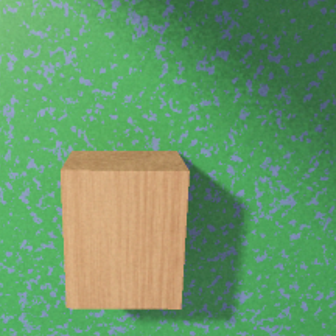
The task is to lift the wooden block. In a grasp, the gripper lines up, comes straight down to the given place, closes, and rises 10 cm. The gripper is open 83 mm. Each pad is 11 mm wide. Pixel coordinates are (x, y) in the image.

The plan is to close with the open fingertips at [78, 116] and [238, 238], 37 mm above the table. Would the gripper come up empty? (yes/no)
yes
